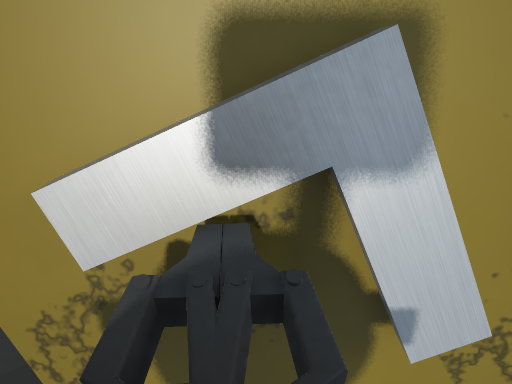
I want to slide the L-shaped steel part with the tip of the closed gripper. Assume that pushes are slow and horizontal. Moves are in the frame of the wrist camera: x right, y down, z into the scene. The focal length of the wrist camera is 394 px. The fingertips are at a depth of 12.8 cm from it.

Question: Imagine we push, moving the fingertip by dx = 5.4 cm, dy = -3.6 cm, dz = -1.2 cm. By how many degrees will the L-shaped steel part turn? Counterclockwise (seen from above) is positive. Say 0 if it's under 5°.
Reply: 0
